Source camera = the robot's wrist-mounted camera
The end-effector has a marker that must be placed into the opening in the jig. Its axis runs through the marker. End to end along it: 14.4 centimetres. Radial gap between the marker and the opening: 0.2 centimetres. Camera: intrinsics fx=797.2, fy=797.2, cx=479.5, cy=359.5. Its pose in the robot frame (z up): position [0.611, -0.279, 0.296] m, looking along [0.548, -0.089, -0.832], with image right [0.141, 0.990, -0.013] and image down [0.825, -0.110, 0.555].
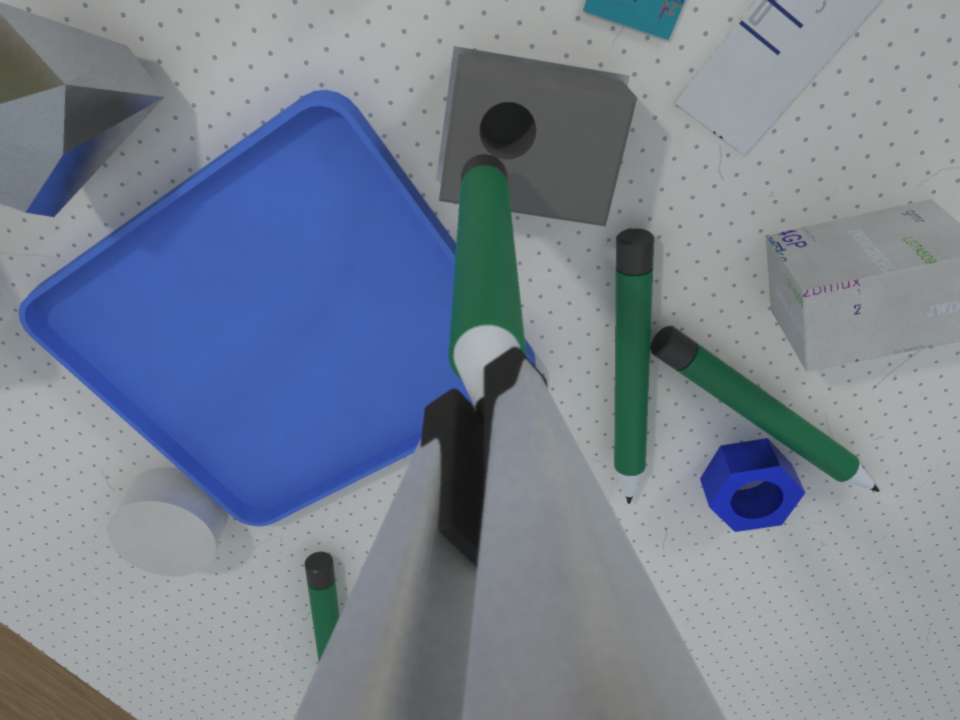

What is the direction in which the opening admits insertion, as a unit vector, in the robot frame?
[0.08, -0.02, -1.00]

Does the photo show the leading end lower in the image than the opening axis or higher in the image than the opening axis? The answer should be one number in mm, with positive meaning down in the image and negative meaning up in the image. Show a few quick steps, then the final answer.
Leading end at (484, 176), opening at (507, 131)
Gap along the axis ≈ 15.4 mm
Pushed straight in, it lands at (484, 163)
Its miss has a component of 32.3 px down in the image
Scale that way ≈ 2.99 px/mm
Offset = 32.3 / 2.99 = 10.8 mm
So: 10.8

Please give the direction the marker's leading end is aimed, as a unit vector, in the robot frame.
[0.08, -0.02, -1.00]

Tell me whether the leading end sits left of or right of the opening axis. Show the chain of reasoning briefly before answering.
Leading end at (484, 176), opening at (507, 131)
Gap along the axis ≈ 15.4 mm
Pushed straight in, it lands at (484, 163)
Its miss has a component of 23.6 px left
Scale that way ≈ 2.98 px/mm
Offset = 23.6 / 2.98 = 7.9 mm
So: left

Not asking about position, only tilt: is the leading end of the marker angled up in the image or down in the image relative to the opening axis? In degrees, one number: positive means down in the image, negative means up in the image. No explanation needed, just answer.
0

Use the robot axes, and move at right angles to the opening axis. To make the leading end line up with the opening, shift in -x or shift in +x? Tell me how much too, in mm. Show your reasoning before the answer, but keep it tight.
Move right ≈ 7.9 mm, along [0.14, 0.99, -0.01]
Move down in the image ≈ -10.8 mm, along [0.99, -0.14, 0.08]
x: 7.9 × 0.14 + -10.8 × 0.99 = -9.6 mm
So: -x, 9.6 mm

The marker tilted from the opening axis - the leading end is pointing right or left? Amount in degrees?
0°

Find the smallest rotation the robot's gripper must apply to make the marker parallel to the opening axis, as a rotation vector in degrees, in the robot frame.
[0, 0, 0]

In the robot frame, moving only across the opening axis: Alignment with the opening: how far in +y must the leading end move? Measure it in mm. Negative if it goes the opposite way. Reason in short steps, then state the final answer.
Move right ≈ 7.9 mm, along [0.14, 0.99, -0.01]
Move down in the image ≈ -10.8 mm, along [0.99, -0.14, 0.08]
y: 7.9 × 0.99 + -10.8 × -0.14 = 9.3 mm
So: 9.3
